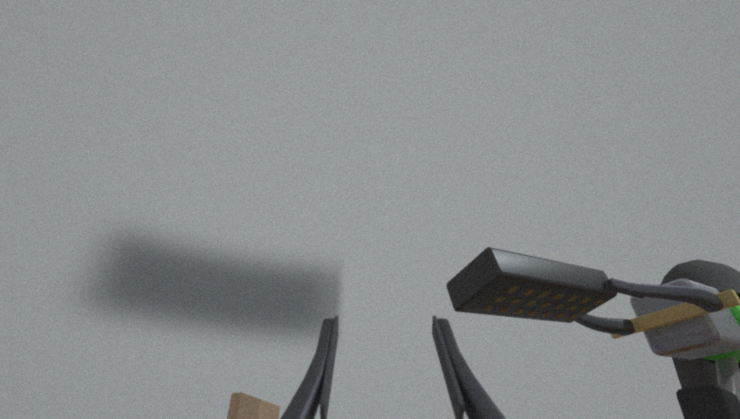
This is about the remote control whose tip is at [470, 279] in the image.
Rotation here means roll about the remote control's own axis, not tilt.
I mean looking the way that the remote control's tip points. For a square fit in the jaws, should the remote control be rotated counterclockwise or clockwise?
counterclockwise
